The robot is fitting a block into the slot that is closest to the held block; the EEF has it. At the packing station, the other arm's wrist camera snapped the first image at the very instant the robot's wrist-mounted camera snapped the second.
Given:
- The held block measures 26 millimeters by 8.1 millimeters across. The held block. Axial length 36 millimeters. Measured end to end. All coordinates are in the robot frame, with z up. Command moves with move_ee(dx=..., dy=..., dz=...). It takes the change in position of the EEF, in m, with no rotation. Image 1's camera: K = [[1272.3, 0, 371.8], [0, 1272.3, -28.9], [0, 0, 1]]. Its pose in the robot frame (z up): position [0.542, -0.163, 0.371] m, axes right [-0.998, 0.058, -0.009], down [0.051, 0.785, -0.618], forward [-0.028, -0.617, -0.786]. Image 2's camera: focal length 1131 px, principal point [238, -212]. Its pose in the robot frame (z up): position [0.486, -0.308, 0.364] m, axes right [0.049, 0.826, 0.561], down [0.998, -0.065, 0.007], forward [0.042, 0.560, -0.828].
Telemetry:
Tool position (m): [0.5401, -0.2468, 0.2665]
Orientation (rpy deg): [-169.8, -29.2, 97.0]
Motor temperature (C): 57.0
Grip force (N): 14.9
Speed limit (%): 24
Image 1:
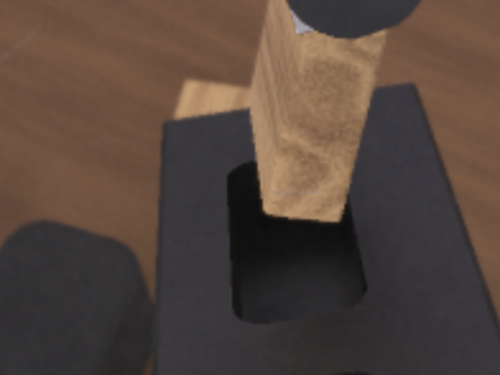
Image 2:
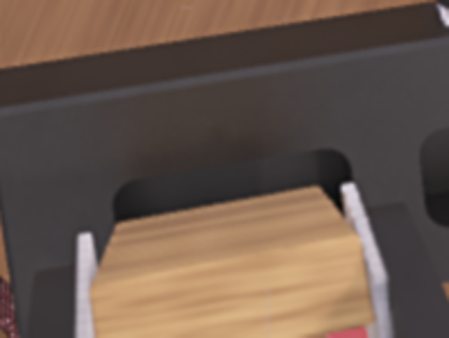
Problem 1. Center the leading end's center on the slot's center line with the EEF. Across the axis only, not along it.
move_ee(dx=0.0010, dy=0.0021, dz=0.0011)
